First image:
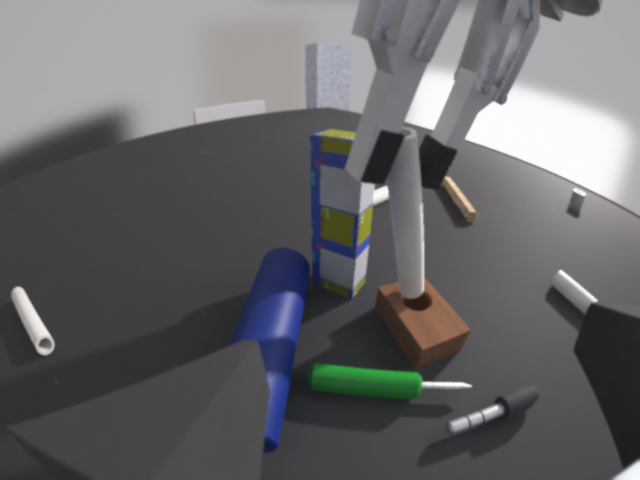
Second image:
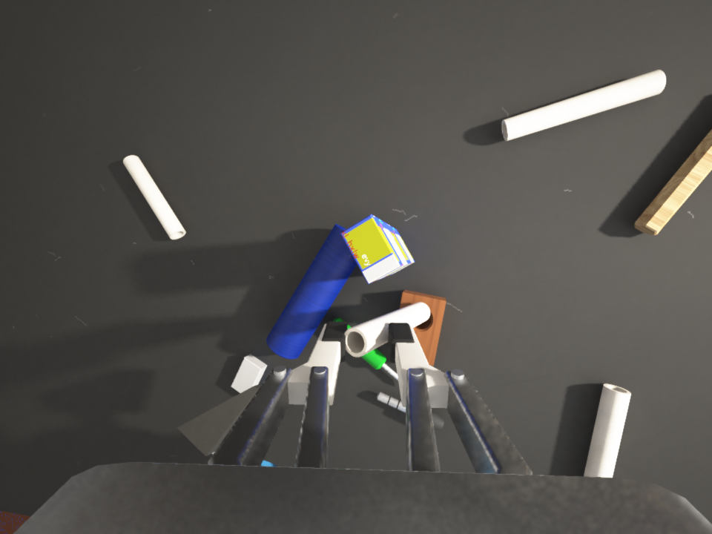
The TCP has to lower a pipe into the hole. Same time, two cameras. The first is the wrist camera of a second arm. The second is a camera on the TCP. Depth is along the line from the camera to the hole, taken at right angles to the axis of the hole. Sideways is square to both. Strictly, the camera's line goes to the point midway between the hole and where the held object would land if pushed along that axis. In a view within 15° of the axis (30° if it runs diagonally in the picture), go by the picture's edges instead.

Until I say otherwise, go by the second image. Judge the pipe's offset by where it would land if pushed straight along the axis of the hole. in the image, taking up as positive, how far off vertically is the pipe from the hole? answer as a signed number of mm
+6 mm

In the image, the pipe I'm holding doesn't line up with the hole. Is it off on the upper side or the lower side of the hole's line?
upper

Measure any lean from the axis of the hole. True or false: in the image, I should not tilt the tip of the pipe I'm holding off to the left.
False

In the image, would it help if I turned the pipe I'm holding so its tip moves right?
No

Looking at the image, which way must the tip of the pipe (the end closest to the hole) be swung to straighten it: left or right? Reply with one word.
left
